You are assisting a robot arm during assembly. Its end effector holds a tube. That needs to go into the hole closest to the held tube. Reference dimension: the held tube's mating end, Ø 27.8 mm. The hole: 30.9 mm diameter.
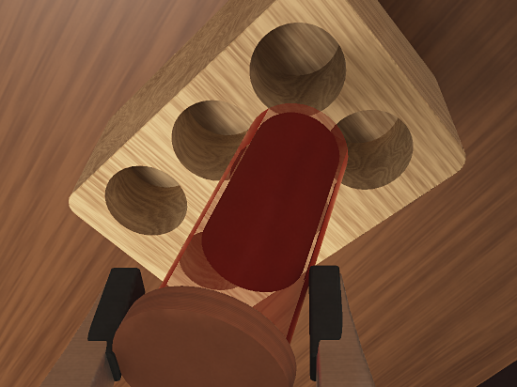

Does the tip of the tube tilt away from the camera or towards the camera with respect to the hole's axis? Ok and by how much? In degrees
2 degrees towards
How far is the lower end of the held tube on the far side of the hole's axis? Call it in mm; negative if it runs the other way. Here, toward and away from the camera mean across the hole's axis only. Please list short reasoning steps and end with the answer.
Tip at (297, 149), hole at (297, 72)
Gap along the axis ≈ 45.1 mm
Pushed straight in, it lands at (298, 81)
Its miss has a component of 9.1 px away from the camera
Scale that way ≈ 3.04 px/mm
Offset = 9.1 / 3.04 = 3.0 mm
Answer: 3.0
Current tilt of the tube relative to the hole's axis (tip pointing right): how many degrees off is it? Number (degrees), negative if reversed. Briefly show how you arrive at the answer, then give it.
Tip at (297, 149)
50 mm back along its center line: (244, 270)
If it were straight, that would be at (295, 267)
The difference has a component of 51.1 px left
At about 4.75 px/mm, that's 51.1 / 4.75 = 10.8 mm
Its tail end leans asin(10.8 / 50) = 12° that way, so its tip points right
Answer: 12
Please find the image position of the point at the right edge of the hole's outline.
(346, 72)
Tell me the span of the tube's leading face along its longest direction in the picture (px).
93
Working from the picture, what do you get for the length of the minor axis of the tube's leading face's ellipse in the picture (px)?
79
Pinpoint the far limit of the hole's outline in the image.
(297, 117)
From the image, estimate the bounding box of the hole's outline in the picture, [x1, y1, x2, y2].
[249, 22, 346, 117]
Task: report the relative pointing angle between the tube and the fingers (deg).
13
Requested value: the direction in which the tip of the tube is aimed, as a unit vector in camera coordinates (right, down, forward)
[0.25, -0.67, 0.70]
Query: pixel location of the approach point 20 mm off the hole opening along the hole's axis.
(297, 99)
